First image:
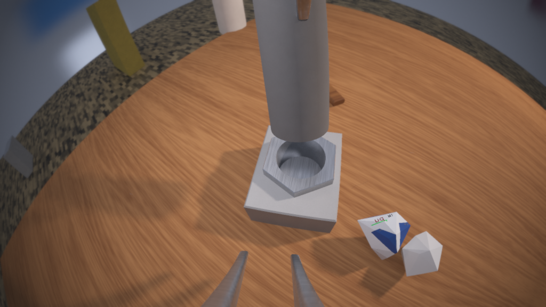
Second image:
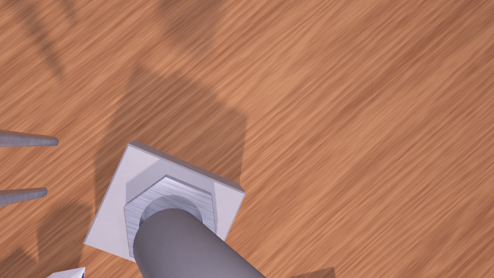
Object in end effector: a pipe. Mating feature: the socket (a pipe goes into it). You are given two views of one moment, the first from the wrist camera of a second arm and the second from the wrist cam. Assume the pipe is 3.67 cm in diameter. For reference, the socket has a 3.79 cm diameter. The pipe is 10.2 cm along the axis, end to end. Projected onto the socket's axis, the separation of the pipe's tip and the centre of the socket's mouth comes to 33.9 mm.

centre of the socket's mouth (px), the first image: (300, 156)
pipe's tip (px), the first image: (299, 125)
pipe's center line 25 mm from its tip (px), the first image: (297, 88)
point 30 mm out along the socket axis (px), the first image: (301, 130)
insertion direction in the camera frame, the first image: [0.09, 0.58, 0.81]
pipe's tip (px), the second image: (169, 243)
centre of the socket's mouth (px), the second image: (171, 225)
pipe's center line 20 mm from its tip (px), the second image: (180, 257)
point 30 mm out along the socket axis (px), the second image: (168, 242)
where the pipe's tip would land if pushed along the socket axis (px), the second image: (172, 224)
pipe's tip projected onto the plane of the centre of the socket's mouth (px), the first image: (299, 156)
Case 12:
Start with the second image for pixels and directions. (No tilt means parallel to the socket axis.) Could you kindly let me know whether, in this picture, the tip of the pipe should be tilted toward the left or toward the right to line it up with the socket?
The tip should be tilted toward the right.
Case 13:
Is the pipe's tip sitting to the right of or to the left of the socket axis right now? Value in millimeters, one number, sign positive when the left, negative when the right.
-0.5
